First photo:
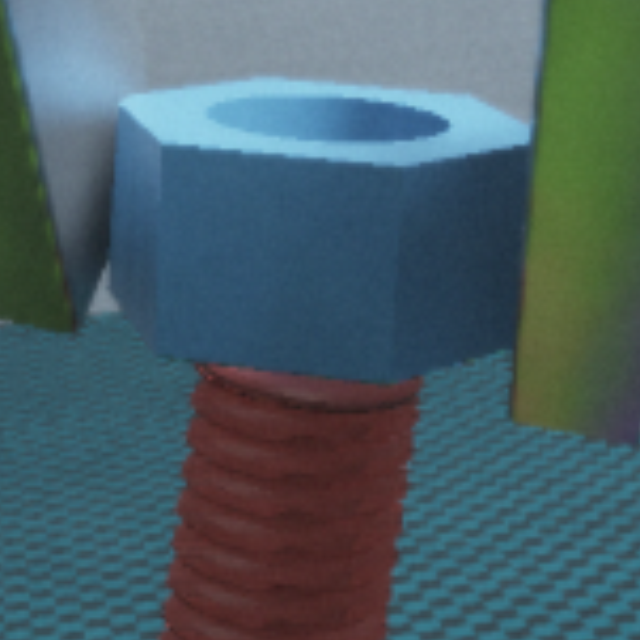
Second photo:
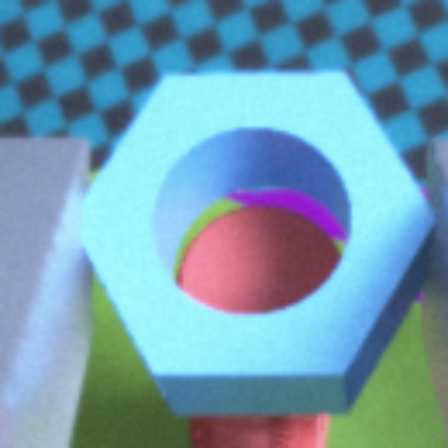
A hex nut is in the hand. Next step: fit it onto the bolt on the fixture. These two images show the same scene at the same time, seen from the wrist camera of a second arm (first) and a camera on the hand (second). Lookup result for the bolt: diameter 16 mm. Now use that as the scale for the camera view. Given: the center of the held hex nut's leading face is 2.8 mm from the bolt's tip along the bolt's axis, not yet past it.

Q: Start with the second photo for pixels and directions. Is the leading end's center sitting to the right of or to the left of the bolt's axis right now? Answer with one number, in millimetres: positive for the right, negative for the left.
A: 0

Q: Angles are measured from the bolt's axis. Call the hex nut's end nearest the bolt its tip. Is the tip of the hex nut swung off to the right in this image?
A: Yes.

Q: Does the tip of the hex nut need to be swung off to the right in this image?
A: No.
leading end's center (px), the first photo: (317, 318)
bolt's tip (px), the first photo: (311, 358)
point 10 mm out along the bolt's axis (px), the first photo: (331, 213)
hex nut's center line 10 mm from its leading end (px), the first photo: (325, 171)
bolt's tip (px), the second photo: (263, 283)
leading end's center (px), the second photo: (263, 272)
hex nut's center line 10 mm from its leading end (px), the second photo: (254, 234)
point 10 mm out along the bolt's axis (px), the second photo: (264, 243)
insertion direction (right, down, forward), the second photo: [0.01, 0.37, 0.93]
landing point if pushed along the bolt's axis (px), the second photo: (263, 282)
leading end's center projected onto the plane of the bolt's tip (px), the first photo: (311, 358)
